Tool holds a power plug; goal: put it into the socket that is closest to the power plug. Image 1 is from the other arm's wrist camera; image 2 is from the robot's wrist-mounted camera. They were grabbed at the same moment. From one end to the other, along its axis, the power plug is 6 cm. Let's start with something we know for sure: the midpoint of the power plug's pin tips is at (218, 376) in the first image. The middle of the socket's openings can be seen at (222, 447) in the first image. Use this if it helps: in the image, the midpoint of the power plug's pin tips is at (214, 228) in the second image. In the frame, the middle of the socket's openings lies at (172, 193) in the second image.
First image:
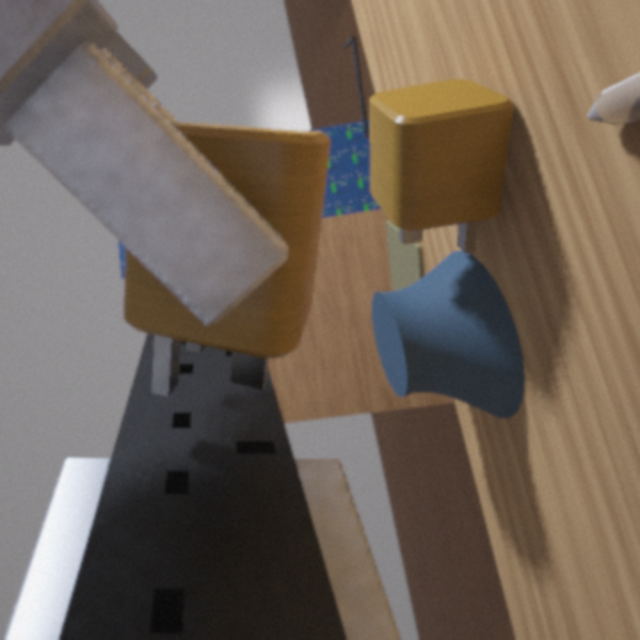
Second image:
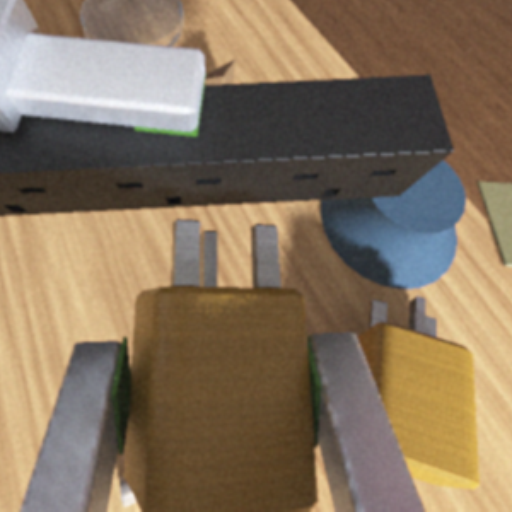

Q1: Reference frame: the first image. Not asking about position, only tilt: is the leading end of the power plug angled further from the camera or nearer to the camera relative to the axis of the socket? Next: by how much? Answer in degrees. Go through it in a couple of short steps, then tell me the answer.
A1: If it were straight, the power plug would be seen about 63° from end-on
It's seen about 60° from end-on
Its back end leans 63 - 60 = 3° nearer to the camera, so its leading end points further from the camera
Answer: Further, 3°
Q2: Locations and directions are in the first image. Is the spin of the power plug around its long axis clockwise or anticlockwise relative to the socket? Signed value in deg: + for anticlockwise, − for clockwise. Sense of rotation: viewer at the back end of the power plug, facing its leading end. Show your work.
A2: Across its leading end, its midline runs from (174, 366) to (264, 386)
Matched to the socket, that would run from (171, 373) to (265, 378)
So it's rolled about 19° clockwise
Answer: -19
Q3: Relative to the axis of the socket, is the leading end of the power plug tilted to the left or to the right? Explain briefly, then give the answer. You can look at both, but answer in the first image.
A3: Leading end at (218, 376)
50 mm back along its center line: (234, 173)
If it were straight, that would be at (219, 172)
The difference has a component of 14.4 px to the right
At about 4.39 px/mm, that's 14.4 / 4.39 = 3.3 mm
Its back end leans asin(3.3 / 50) = 4° that way, so its leading end points to the left
Answer: Left
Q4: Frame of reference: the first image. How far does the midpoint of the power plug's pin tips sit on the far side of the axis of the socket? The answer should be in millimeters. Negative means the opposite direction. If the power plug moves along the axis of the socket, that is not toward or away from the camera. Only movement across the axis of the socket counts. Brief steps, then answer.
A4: The first image: leading end at (218, 376), socket at (222, 447)
The second image: leading end at (214, 228), socket at (172, 193)
Let g be the gap along the axis, d the offset away from the first image's camera, and s the offset to the right in the first image
s ≈ -1.0 mm
In the first image it looks 15.8 mm out along the axis: 0.83 g + 0.56 d = 15.8
In the second image it looks 12.0 mm across the axis (right is positive): 1.0 d + 0.04 s = 12.0
Solving: g = 10.9 mm, d = 12.0 mm
Answer: 12.0
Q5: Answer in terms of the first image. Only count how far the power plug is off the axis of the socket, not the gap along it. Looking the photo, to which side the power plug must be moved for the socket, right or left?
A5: Right
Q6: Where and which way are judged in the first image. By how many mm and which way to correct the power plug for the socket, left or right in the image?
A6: 1.0 mm right
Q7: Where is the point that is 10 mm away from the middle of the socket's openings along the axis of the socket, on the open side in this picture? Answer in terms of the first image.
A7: (222, 406)
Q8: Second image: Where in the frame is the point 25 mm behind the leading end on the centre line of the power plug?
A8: (214, 325)
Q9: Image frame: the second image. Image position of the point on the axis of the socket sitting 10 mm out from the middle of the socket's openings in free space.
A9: (172, 227)
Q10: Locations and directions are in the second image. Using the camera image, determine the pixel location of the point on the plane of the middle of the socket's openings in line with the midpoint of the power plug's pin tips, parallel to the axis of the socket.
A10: (212, 191)
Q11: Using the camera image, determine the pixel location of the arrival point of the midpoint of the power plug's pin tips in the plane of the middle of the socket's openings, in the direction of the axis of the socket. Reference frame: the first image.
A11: (218, 417)
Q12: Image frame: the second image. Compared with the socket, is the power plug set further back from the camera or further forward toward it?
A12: Further forward
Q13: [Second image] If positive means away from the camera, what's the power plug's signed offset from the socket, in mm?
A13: -0.9 mm
